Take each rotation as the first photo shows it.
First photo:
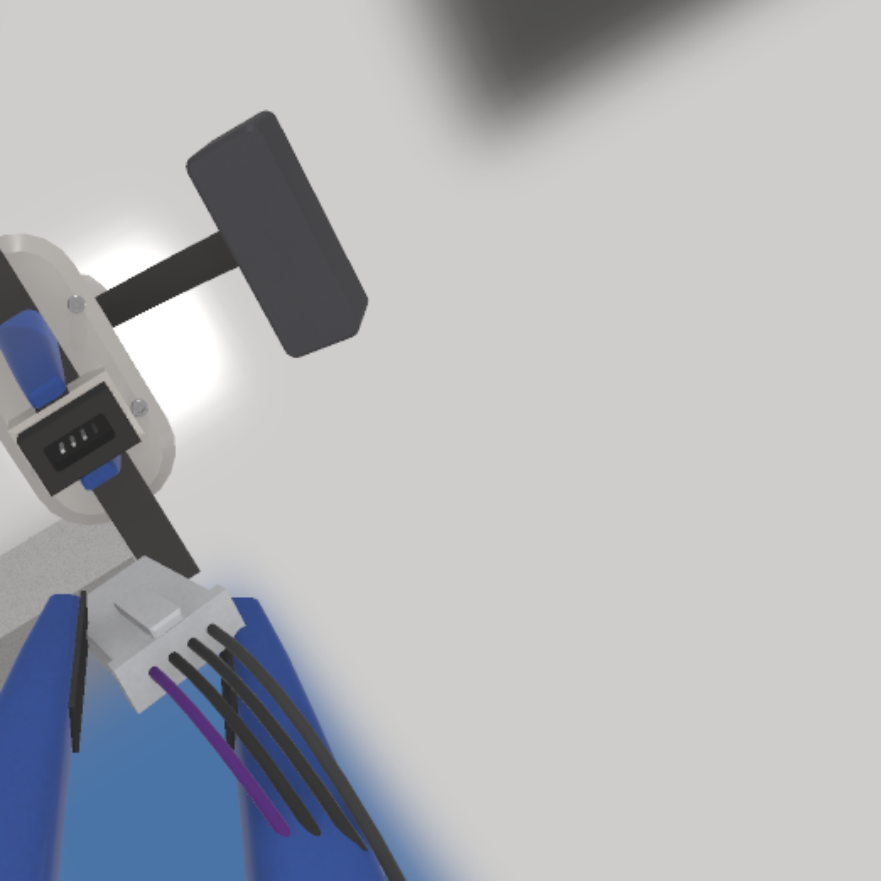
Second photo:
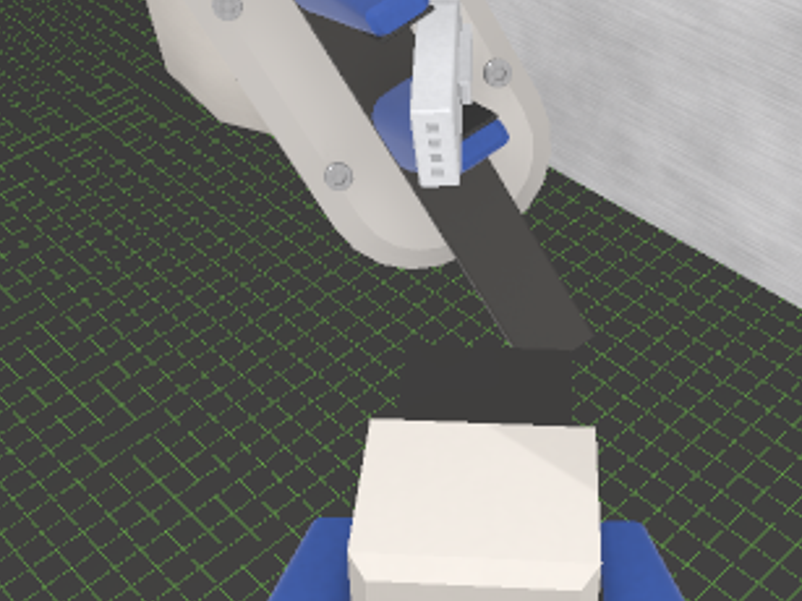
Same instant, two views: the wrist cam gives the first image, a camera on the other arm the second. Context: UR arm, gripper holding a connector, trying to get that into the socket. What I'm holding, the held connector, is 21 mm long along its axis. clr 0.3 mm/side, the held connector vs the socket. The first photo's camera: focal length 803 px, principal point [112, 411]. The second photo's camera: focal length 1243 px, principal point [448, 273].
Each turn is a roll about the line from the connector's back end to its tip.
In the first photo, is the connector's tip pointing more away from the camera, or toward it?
Away
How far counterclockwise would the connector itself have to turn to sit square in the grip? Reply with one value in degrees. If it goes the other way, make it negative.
-30
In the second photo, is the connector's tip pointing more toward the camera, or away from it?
Toward
